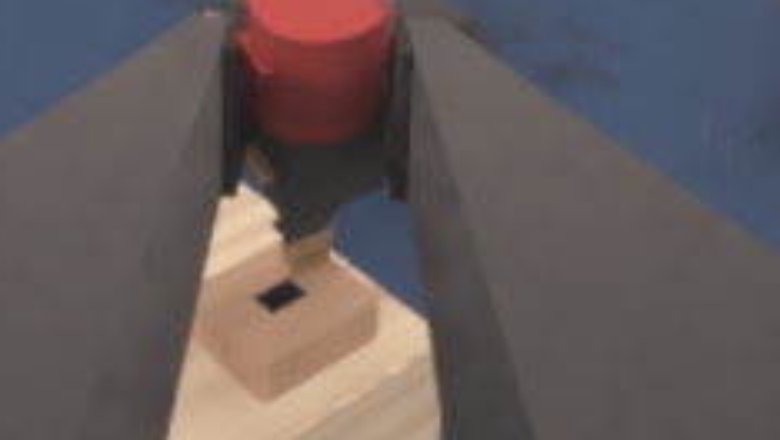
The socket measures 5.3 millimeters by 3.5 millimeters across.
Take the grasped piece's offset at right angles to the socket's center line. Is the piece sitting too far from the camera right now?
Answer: Yes
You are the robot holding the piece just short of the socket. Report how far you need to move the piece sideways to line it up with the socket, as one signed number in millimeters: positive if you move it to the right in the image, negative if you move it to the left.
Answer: -3 mm
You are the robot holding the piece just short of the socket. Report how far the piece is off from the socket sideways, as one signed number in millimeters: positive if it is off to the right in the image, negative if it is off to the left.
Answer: +3 mm
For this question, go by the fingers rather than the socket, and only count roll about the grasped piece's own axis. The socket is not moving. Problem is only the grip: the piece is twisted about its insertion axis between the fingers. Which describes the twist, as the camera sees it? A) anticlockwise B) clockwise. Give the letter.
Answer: A
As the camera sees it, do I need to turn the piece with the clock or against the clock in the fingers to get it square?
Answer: with
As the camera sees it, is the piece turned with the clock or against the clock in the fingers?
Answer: against
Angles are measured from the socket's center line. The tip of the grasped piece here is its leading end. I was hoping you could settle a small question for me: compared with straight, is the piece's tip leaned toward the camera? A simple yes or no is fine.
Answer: No
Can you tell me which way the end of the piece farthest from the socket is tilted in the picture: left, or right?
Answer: Right
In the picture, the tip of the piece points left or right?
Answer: left
